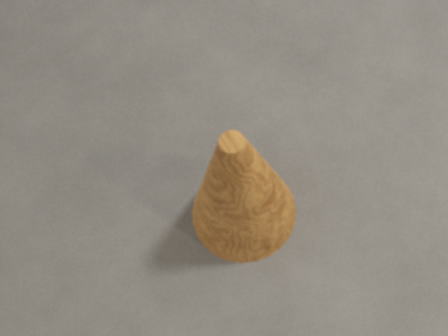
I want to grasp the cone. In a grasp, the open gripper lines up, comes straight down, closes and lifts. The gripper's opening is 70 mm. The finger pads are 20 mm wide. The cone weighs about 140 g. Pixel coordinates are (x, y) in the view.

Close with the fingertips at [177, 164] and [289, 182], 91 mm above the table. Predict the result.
It's held firmly, and lifts cleanly.
